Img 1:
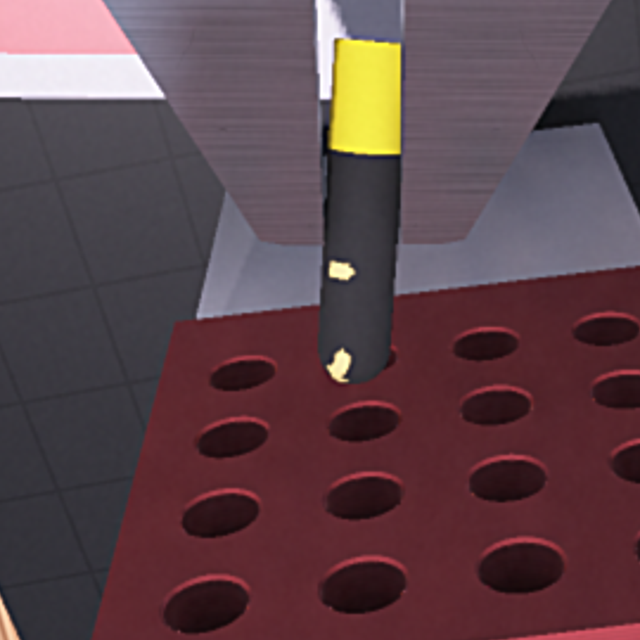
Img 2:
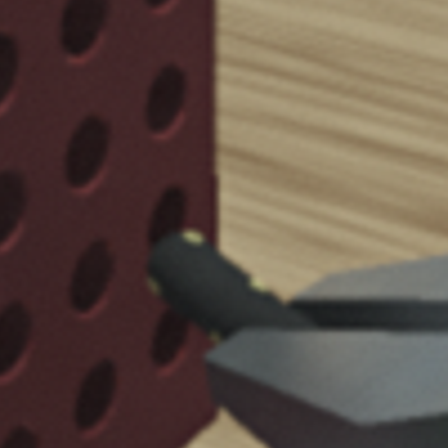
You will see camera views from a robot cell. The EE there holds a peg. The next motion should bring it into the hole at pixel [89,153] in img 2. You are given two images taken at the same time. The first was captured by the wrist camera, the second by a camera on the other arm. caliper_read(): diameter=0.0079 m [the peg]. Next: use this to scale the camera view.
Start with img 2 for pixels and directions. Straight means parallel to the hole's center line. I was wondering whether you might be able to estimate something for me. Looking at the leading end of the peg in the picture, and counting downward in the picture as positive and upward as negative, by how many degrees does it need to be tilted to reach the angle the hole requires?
+19°
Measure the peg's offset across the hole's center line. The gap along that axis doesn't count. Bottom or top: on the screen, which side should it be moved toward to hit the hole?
top
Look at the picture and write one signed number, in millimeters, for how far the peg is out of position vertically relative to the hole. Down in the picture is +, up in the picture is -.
+7.9 mm
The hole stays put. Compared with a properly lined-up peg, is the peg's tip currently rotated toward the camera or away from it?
The tip is rotated 2° away from the camera.
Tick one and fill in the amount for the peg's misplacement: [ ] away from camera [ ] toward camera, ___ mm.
Away from camera, 5.1 mm
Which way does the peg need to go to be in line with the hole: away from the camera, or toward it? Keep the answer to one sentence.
It needs to go toward the camera.
